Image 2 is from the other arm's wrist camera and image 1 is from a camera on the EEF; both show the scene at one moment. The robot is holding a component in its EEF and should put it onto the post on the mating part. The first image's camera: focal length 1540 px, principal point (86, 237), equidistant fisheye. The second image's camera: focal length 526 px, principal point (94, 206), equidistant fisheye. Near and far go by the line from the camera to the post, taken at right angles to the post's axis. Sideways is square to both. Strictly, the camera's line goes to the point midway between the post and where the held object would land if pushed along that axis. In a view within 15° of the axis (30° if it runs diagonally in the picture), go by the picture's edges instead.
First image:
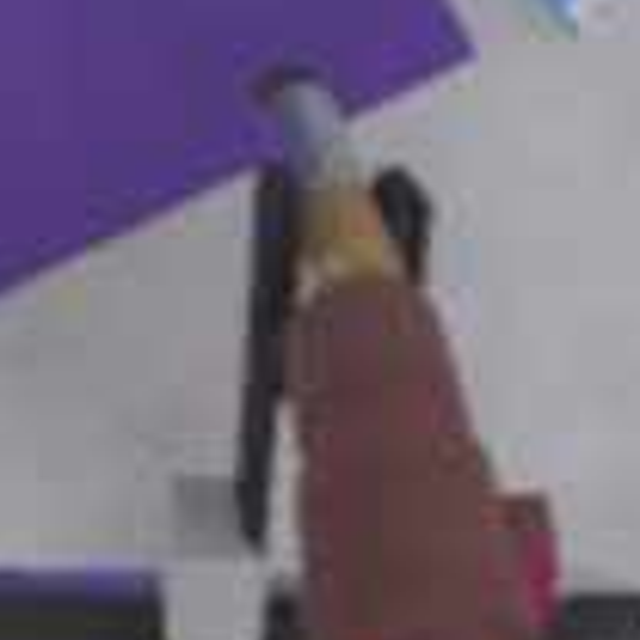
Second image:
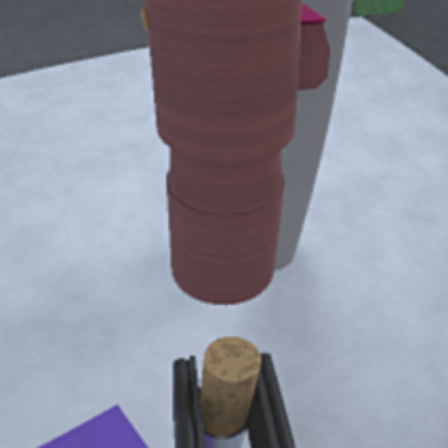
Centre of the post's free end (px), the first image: (359, 285)
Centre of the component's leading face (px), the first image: (364, 340)
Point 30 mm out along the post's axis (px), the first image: (399, 396)
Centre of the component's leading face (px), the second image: (222, 267)
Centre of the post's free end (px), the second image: (232, 358)
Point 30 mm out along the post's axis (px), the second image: (249, 253)
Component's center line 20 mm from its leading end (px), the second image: (225, 181)
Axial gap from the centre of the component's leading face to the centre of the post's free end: 23 mm
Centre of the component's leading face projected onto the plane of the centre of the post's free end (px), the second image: (213, 344)
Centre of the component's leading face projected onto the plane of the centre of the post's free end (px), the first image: (336, 258)
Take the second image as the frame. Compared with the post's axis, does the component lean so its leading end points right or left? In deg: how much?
2.3° right
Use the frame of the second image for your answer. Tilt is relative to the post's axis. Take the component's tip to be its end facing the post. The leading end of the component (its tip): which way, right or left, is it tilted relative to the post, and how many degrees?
Right, 2.3°
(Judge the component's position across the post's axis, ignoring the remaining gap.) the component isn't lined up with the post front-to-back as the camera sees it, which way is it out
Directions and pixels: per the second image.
back, away from the camera
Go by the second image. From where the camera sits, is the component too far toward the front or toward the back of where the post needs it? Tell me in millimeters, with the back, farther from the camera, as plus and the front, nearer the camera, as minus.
+3 mm
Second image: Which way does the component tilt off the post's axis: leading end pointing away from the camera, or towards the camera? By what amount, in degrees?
3.3° away
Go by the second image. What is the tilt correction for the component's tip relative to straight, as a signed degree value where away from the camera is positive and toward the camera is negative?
-3.3°
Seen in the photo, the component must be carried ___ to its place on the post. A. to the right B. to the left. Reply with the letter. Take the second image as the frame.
A
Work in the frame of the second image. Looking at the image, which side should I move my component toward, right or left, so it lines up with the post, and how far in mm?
Right, 5 mm
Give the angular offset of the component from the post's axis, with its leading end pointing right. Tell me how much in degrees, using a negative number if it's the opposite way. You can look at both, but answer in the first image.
+3.8
